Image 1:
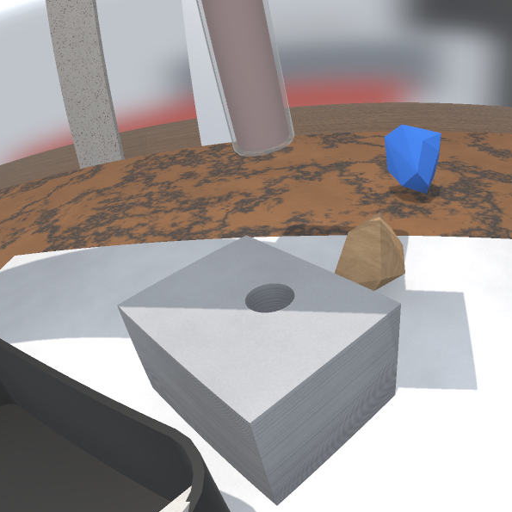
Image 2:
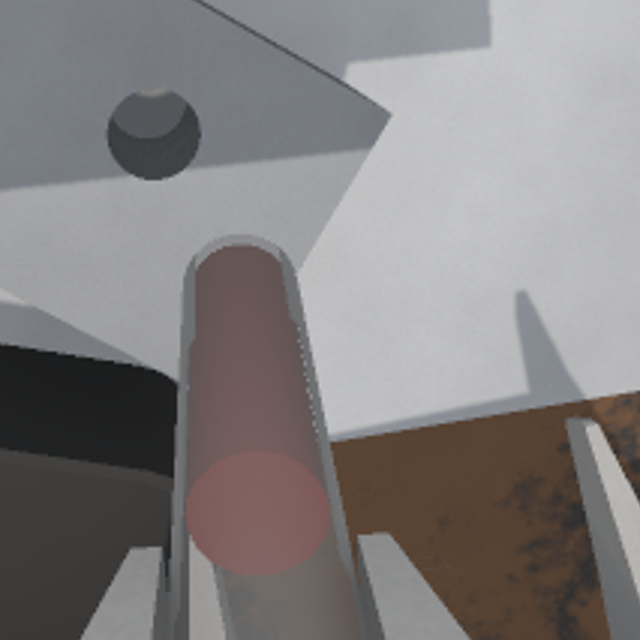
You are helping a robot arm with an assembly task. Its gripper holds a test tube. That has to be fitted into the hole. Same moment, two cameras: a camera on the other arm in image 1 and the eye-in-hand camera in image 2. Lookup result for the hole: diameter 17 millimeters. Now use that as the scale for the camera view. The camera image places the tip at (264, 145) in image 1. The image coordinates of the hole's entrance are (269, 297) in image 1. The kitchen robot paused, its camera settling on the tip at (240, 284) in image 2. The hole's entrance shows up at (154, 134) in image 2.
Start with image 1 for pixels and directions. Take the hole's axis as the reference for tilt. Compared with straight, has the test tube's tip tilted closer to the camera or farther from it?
Farther from the camera.
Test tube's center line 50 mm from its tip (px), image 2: (256, 507)
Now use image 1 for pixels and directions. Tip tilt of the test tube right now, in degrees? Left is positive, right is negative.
-6°
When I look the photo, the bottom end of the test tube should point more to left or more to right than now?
left
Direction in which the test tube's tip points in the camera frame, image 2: [0.02, -0.29, 0.96]
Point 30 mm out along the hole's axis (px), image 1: (257, 216)
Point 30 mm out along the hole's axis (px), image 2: (160, 169)
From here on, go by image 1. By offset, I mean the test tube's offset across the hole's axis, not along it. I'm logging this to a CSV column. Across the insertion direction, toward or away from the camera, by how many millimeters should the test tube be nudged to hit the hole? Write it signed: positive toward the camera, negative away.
-13.4
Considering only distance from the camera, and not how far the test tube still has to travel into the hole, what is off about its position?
It is too close to the camera
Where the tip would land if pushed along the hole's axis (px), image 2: (206, 190)
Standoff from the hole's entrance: 55.2 mm
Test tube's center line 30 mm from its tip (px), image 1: (238, 29)
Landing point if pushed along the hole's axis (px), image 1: (287, 319)
